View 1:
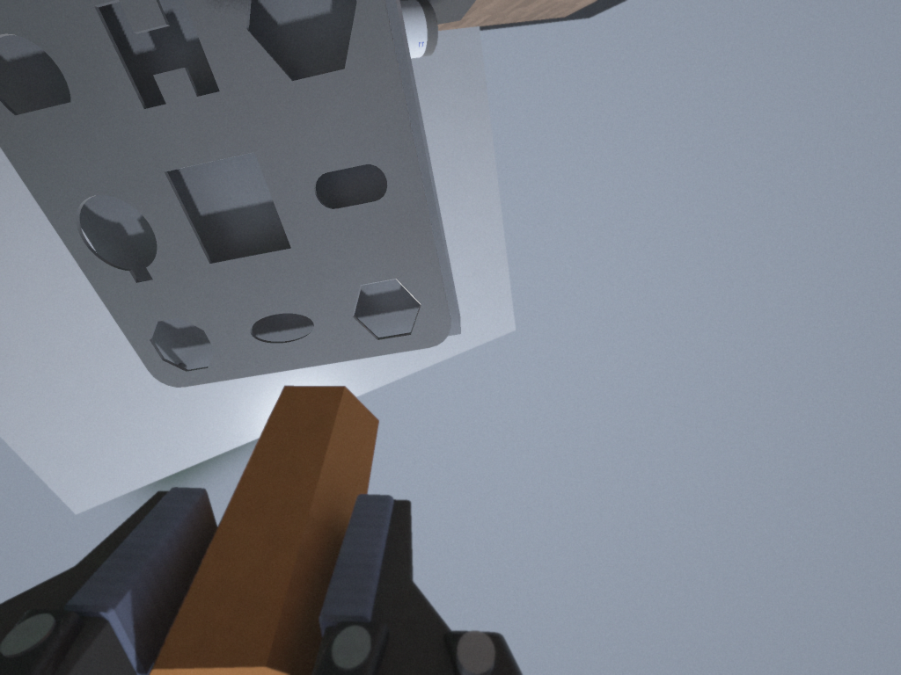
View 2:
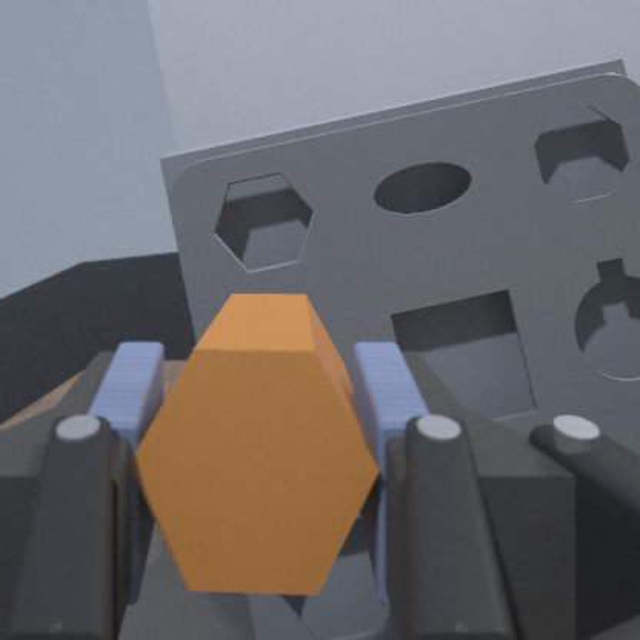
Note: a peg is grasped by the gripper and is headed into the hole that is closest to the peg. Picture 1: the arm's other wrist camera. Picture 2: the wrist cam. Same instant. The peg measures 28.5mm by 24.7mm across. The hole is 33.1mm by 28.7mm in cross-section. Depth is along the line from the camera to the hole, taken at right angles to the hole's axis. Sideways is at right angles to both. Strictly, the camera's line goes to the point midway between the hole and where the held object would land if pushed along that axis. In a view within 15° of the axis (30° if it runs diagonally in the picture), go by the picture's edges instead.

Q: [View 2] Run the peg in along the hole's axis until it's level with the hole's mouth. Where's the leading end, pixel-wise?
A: (269, 252)

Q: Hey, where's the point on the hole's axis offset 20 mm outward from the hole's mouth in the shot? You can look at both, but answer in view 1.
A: (379, 329)

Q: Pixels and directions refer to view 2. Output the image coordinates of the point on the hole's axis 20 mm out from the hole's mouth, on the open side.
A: (263, 235)

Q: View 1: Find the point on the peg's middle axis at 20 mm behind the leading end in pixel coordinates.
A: (301, 492)

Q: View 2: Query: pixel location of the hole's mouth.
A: (264, 222)

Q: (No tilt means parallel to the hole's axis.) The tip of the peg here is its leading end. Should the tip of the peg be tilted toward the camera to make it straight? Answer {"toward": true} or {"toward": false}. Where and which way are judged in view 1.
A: {"toward": false}

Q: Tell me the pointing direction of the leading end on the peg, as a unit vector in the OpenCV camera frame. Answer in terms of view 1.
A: [-0.02, -0.60, 0.80]

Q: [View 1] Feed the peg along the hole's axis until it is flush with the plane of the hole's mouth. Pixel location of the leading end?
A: (381, 291)

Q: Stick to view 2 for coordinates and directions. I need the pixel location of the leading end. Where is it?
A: (268, 362)

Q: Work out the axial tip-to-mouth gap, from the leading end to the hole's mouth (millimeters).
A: 91.6 mm

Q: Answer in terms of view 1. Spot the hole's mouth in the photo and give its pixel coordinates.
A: (386, 310)

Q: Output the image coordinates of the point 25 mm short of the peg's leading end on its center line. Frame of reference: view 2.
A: (263, 400)

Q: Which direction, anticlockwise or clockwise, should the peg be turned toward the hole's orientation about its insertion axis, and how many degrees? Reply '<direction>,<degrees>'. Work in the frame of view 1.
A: anticlockwise,12

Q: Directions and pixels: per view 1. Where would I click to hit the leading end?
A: (323, 420)

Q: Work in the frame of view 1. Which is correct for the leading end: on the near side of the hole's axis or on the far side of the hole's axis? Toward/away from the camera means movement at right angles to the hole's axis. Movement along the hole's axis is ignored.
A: Near side

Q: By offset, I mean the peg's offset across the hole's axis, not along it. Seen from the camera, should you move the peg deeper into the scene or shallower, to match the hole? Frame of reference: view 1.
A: Deeper

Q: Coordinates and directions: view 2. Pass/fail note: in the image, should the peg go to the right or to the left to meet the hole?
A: To the left

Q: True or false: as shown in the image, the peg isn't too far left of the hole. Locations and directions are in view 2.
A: True
